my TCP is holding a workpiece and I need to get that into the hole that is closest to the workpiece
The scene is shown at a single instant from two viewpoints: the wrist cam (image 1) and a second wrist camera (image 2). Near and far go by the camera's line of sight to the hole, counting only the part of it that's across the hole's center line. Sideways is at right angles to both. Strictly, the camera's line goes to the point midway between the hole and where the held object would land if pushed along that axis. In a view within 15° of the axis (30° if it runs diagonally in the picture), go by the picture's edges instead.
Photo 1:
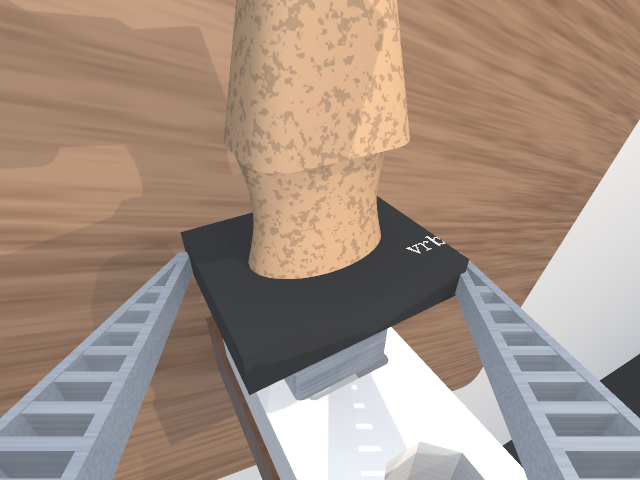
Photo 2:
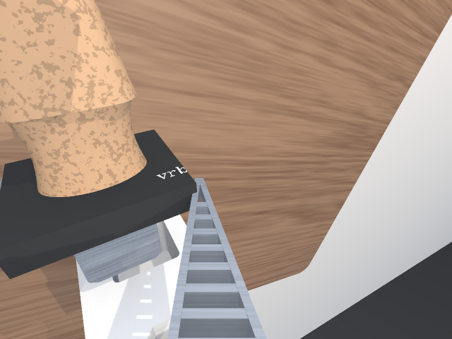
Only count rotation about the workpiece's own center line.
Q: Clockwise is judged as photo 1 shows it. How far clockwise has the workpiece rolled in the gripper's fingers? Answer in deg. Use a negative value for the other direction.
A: -30
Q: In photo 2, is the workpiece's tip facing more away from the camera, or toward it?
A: Away
